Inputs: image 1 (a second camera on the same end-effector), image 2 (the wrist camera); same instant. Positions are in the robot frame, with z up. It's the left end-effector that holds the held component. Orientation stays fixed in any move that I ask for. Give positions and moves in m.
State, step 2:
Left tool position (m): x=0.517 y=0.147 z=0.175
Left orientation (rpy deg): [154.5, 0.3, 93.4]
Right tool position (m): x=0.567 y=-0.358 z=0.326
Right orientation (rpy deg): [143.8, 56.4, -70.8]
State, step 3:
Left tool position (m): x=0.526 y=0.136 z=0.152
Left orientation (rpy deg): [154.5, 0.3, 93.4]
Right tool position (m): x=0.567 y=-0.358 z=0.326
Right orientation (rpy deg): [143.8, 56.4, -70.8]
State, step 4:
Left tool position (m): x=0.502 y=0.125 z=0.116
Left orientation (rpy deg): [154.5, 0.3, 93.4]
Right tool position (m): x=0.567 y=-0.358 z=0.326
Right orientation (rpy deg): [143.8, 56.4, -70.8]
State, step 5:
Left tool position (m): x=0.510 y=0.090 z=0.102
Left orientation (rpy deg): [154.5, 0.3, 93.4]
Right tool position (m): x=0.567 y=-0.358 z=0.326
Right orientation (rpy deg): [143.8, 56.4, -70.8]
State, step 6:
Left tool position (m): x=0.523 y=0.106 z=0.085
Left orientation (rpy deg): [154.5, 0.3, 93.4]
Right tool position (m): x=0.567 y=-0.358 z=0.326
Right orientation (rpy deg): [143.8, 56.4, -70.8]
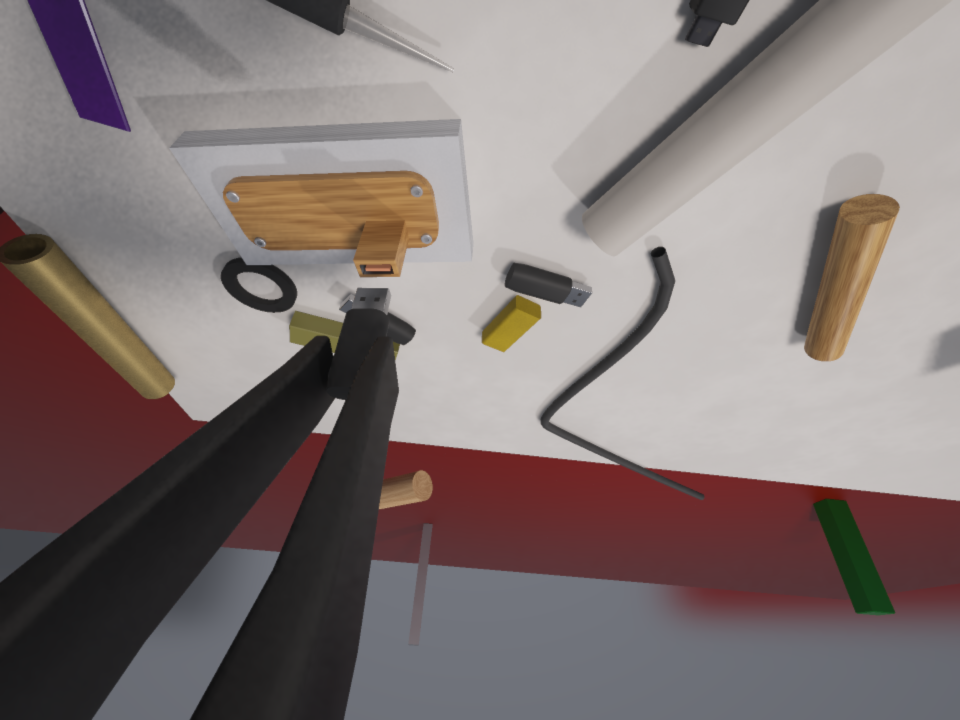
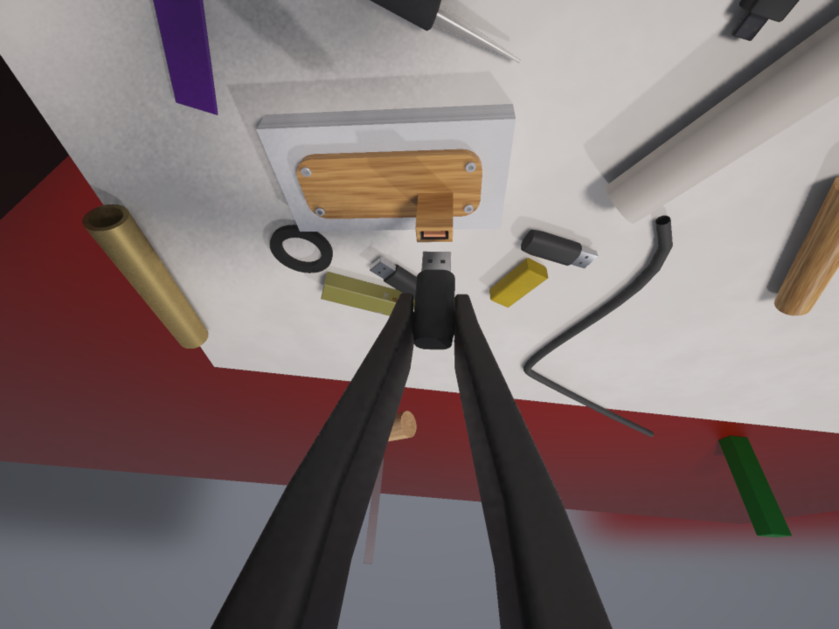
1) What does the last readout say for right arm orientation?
[143.8, 56.4, -70.8]
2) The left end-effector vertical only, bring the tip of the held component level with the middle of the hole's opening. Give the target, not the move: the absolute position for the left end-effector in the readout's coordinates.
x=0.523 y=0.106 z=0.073
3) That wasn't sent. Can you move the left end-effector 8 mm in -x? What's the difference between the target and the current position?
x=-0.008 y=0.000 z=0.000
